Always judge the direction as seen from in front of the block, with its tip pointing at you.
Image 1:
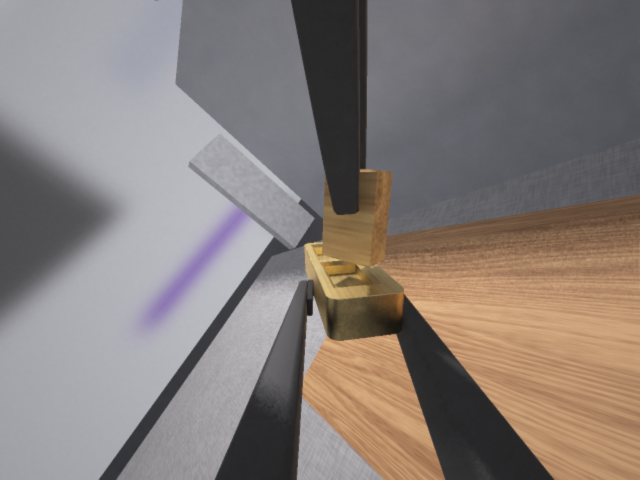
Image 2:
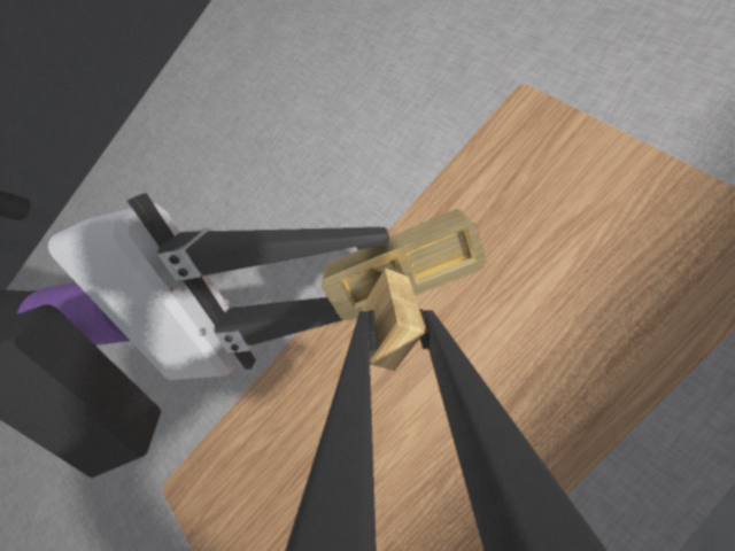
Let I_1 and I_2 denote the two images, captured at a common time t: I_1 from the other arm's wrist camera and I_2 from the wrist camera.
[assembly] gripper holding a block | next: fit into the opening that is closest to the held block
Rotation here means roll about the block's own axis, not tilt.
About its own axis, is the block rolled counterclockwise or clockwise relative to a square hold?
Counterclockwise
